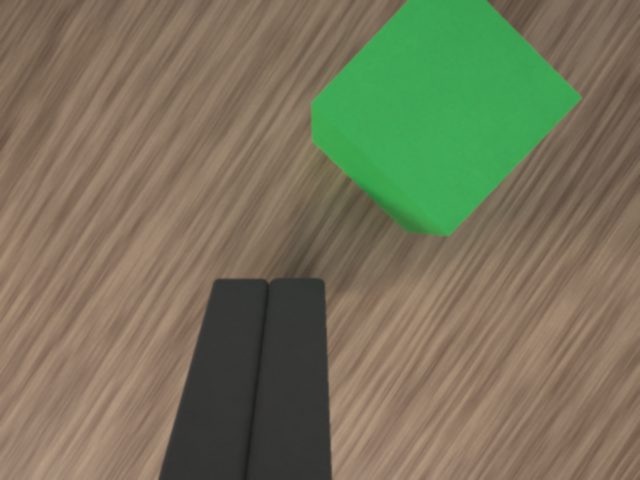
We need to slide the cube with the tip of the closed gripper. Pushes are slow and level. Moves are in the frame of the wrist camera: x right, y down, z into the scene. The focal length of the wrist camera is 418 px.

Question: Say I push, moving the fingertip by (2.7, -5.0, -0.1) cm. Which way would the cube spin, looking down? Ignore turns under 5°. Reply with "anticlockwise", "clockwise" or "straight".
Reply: clockwise
